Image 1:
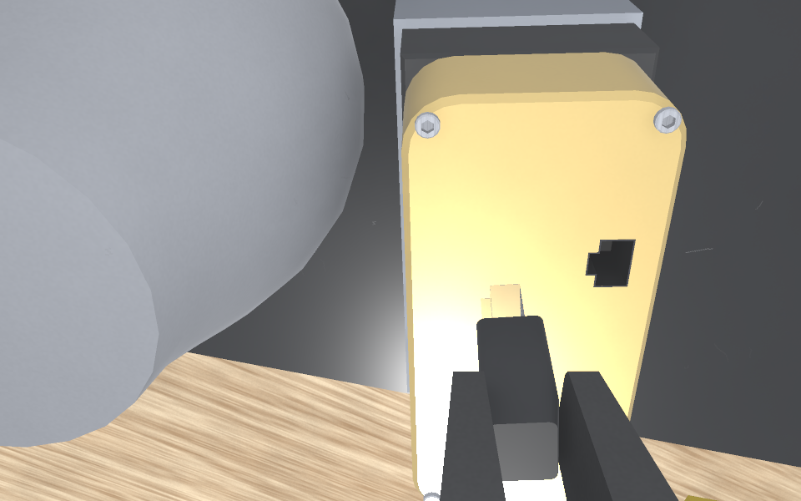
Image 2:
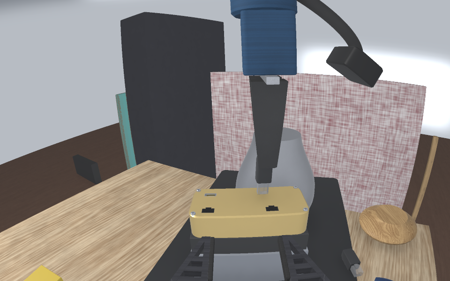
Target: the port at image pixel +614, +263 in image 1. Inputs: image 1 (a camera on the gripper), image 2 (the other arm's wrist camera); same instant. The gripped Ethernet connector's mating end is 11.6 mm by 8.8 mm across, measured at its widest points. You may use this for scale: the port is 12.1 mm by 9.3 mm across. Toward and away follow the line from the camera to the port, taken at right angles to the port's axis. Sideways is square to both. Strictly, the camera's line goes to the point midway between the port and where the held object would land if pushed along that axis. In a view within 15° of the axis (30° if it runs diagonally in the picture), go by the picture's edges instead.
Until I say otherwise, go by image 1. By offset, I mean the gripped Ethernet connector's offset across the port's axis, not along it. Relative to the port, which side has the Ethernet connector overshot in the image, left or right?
Left
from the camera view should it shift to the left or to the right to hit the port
to the right
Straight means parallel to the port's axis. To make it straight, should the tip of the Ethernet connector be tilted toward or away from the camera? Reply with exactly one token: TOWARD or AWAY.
TOWARD
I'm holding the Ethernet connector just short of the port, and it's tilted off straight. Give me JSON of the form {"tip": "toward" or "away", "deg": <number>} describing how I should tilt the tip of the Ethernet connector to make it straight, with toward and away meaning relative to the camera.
{"tip": "toward", "deg": 3}
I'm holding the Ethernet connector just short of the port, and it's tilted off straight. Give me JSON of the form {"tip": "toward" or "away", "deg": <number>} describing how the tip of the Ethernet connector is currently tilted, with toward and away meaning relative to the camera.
{"tip": "away", "deg": 3}
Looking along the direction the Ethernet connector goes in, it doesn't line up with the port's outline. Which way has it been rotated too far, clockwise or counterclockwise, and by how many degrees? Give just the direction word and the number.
counterclockwise 5
